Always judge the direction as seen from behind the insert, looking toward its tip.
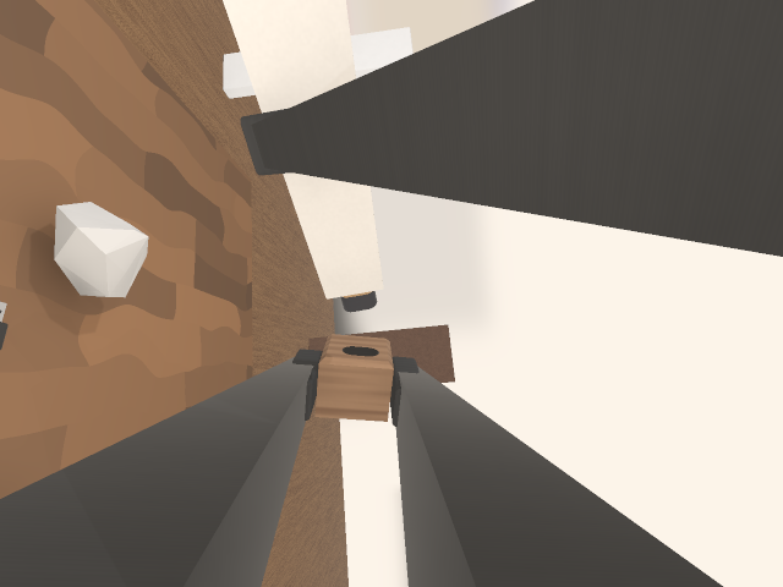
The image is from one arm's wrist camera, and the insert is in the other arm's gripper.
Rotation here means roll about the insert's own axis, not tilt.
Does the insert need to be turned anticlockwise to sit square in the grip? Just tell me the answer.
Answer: No
